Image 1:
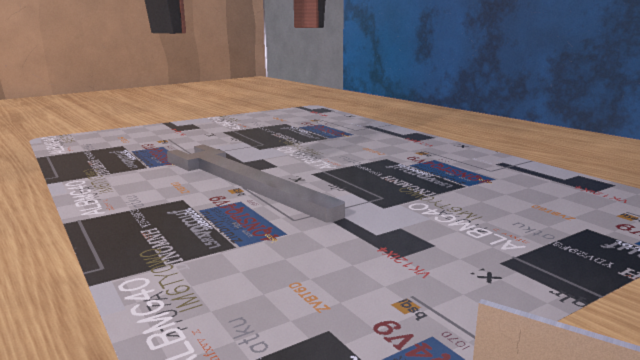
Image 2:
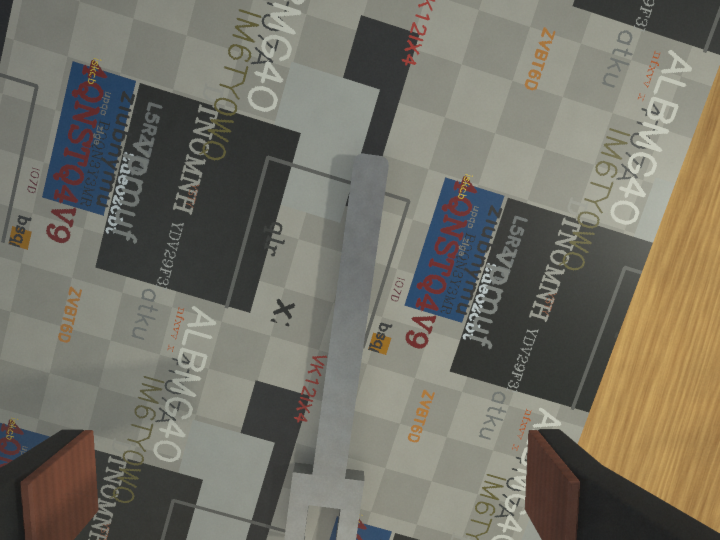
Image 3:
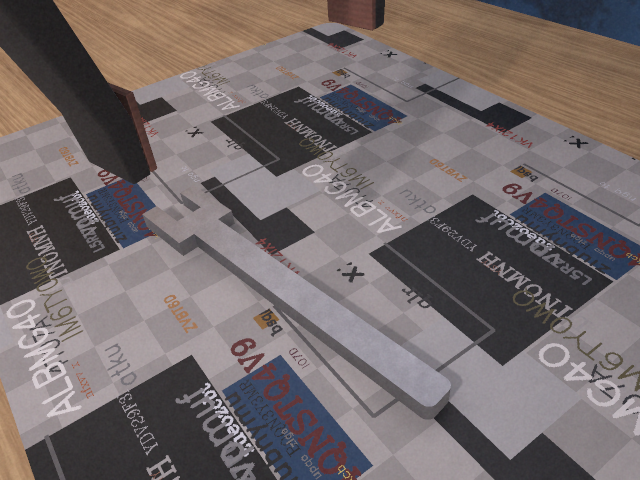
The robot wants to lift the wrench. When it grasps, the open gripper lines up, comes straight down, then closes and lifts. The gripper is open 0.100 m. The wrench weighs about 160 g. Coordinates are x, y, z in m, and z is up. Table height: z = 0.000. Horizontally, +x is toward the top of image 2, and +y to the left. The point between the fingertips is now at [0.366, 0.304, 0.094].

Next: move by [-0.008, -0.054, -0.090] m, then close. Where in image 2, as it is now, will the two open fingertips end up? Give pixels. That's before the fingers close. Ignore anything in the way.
[341, 373] and [580, 373]

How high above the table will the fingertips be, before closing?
0.004 m

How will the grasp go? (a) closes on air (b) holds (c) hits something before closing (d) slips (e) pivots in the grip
c
